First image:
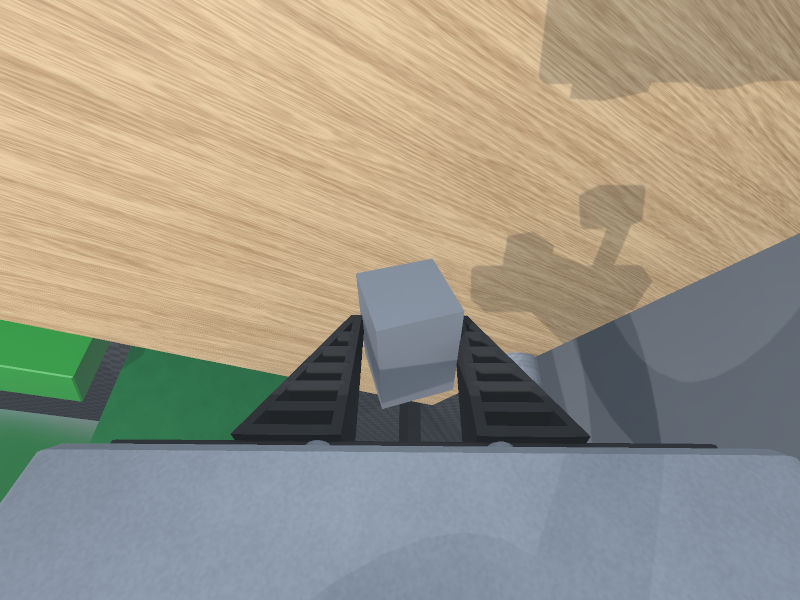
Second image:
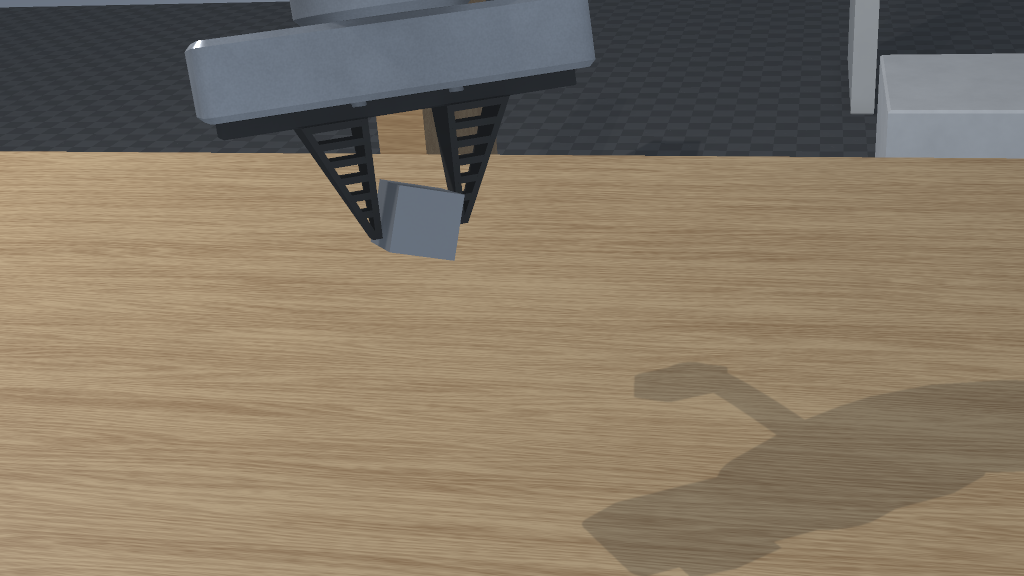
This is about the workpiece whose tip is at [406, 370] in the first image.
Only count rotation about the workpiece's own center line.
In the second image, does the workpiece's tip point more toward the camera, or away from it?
toward

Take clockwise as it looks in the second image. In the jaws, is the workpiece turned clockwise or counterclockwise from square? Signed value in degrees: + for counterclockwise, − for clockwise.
-18
